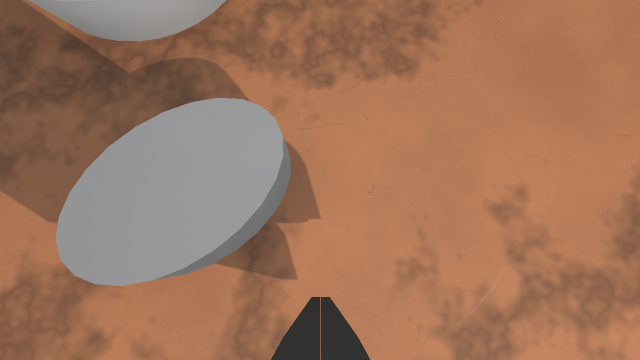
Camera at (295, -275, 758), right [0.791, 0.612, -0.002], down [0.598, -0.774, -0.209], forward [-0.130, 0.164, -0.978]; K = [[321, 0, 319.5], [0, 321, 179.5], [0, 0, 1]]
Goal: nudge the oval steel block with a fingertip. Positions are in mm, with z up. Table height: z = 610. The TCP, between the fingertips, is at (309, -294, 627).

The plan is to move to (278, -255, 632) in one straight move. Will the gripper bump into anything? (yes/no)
no

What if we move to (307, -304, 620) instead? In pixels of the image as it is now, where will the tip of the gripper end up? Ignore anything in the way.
(301, 325)

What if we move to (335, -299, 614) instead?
(363, 357)

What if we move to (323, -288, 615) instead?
(355, 316)
